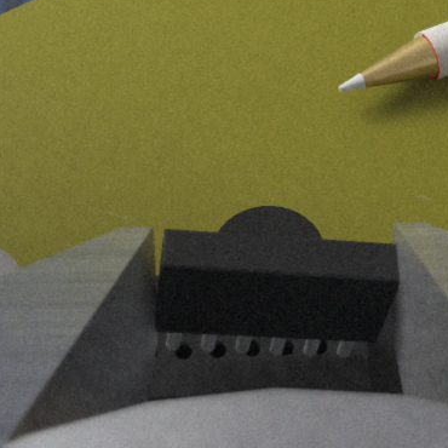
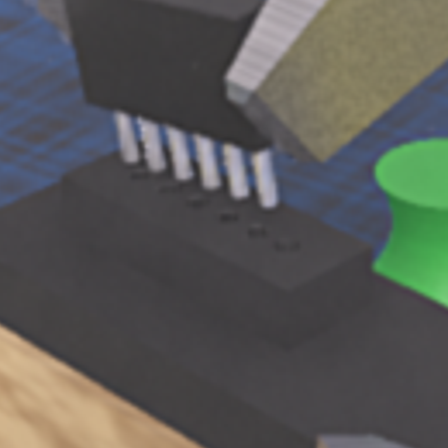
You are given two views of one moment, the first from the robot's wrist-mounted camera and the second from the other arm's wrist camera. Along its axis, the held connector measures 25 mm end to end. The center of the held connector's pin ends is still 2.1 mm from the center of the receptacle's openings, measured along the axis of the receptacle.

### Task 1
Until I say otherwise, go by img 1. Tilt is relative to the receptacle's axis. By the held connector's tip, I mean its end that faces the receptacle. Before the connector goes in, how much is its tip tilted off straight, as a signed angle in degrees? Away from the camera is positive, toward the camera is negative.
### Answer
-3°
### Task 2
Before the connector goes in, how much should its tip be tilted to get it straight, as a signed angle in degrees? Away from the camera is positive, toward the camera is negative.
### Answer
+3°
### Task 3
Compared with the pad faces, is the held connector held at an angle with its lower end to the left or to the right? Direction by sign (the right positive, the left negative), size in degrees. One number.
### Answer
-9
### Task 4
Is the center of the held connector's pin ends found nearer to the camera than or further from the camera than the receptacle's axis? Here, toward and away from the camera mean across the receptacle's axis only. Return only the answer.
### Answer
Nearer
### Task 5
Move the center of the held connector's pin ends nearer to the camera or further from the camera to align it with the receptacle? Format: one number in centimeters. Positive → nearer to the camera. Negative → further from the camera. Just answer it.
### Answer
-0.12
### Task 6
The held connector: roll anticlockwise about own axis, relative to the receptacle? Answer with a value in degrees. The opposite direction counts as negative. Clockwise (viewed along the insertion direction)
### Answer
-1
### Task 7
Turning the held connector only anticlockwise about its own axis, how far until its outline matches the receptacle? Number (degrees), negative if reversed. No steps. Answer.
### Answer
1
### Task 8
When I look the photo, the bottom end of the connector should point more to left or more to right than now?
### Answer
right
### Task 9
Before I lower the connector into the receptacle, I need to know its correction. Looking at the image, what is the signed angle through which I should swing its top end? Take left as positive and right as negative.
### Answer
8°
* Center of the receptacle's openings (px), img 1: (235, 348)
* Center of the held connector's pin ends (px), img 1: (259, 348)
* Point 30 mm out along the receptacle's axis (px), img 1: (228, 244)
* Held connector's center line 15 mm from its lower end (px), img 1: (273, 293)
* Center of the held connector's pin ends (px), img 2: (198, 180)
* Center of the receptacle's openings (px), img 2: (212, 208)
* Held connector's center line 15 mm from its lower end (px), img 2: (176, 66)
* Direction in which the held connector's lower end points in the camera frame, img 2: [0.16, 0.86, 0.48]
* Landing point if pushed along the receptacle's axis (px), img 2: (198, 195)
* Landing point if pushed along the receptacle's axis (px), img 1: (259, 354)
